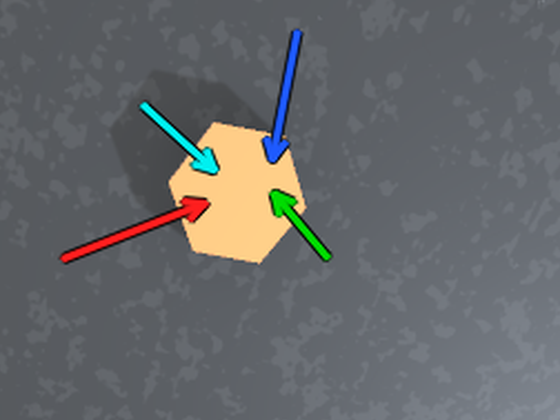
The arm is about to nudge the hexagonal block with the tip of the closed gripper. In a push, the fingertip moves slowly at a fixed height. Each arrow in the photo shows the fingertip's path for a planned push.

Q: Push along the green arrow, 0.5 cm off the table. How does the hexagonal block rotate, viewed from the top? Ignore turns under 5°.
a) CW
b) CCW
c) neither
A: b
